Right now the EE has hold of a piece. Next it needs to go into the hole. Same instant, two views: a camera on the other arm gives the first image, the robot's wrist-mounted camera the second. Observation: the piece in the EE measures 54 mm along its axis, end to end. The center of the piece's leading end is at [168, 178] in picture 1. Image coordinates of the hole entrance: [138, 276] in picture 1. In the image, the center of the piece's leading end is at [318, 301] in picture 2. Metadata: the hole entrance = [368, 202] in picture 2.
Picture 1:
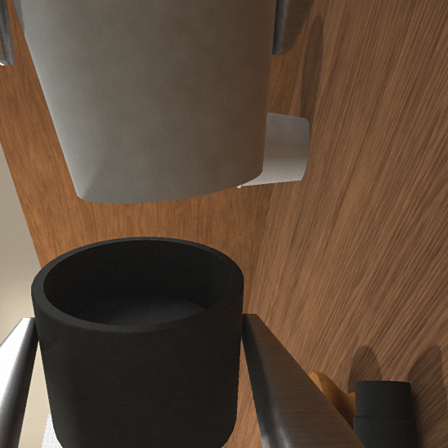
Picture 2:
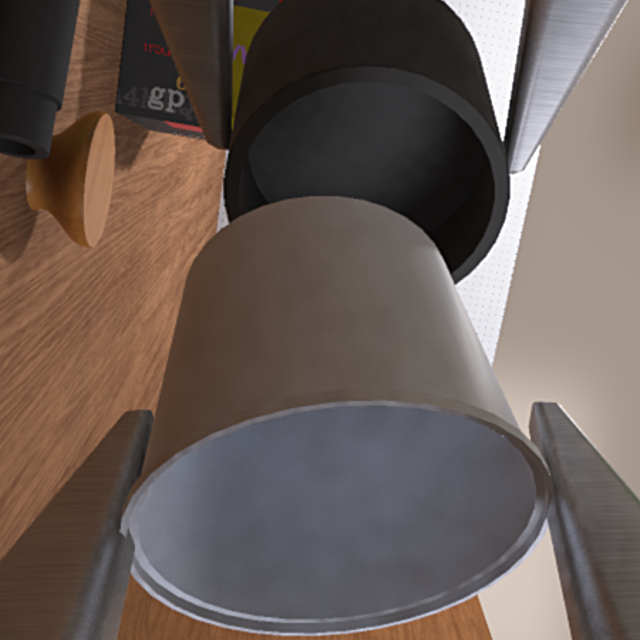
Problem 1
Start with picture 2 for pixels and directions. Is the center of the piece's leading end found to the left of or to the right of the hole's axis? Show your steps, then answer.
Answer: Leading end at [318, 301], hole at [368, 202]
Gap along the axis ≈ 26.7 mm
Pushed straight in, it lands at [320, 225]
Its miss has a component of 47.2 px left
Scale that way ≈ 4.61 px/mm
Offset = 47.2 / 4.61 = 10.2 mm
Answer: left
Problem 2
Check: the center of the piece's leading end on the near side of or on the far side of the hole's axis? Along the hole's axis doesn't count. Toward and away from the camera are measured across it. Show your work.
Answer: Picture 2: leading end at [318, 301], hole at [368, 202]
Picture 1: leading end at [168, 178], hole at [138, 276]
Let g be the gap along the axis, d the offset away from picture 2's camera, and s the offset to the right in picture 2
s ≈ -10.2 mm
In picture 2 it looks 19.0 mm out along the axis: 0.54 g + 0.84 d + 0.04 s = 19.0
In picture 1 it looks 26.8 mm out along the axis: 0.9 g + 0.44 d - 0.02 s = 26.8
Solving: g = 26.6 mm, d = 6.0 mm
Answer: far side
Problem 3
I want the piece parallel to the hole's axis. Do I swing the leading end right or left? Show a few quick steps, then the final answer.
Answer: Leading end at [318, 301]
50 mm back along its center line: [341, 517]
If it were straight, that would be at [312, 501]
The difference has a component of 28.4 px right
At about 6.3 px/mm, that's 28.4 / 6.3 = 4.5 mm
Its tail end leans asin(4.5 / 50) = 5° that way, so its leading end points left
Answer: right
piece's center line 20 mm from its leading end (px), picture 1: [159, 103]
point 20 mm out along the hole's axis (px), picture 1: [134, 211]
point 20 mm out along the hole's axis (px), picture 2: [370, 257]
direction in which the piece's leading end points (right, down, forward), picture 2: [-0.13, -0.75, 0.65]
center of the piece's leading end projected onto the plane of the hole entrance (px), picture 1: [170, 265]
